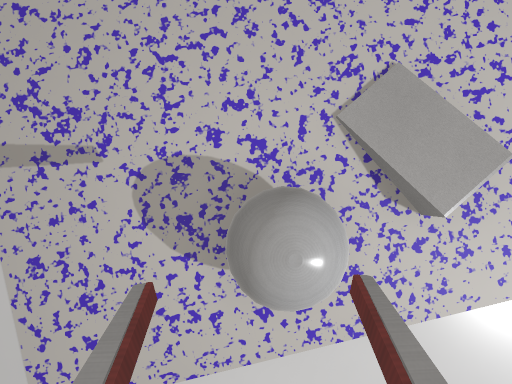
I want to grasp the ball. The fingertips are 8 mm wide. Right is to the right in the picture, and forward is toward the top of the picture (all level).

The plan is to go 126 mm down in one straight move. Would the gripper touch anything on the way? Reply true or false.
true
